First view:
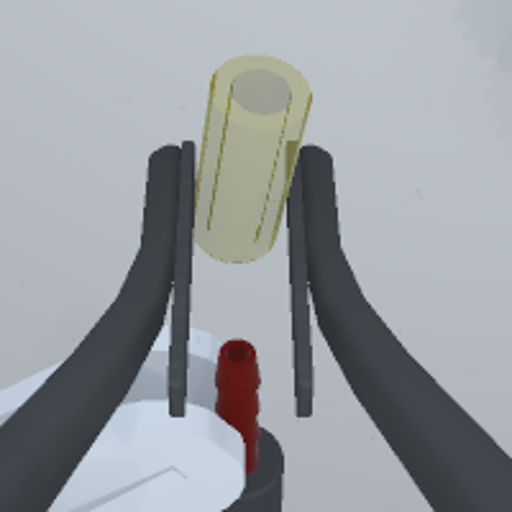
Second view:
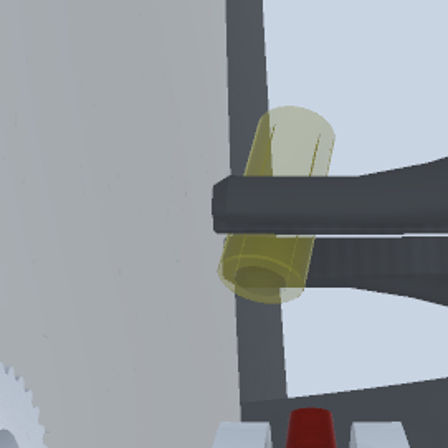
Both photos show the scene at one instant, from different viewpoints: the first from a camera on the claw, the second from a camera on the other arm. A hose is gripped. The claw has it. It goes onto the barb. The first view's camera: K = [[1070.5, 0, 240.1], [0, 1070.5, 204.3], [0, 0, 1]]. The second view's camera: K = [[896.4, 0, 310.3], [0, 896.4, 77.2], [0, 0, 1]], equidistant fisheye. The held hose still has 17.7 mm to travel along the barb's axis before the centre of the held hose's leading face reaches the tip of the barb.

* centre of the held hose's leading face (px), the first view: (233, 228)
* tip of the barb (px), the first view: (237, 353)
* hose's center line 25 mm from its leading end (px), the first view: (259, 97)
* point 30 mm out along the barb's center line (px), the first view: (236, 191)
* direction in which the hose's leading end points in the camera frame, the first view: [-0.12, 0.60, 0.79]
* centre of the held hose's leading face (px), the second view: (260, 281)
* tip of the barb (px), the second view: (310, 413)
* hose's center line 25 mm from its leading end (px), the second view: (295, 138)
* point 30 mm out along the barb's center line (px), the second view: (310, 201)
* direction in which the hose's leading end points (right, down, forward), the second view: [-0.17, 0.70, -0.70]
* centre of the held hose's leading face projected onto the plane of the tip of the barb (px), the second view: (256, 412)
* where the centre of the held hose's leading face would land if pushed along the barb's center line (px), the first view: (234, 317)
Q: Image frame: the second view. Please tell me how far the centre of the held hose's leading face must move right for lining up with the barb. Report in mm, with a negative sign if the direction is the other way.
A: +6.5
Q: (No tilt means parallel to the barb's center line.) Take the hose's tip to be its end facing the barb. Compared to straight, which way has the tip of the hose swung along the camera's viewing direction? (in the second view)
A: Toward the camera
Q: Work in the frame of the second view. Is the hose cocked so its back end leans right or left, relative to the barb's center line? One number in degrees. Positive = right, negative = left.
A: +10
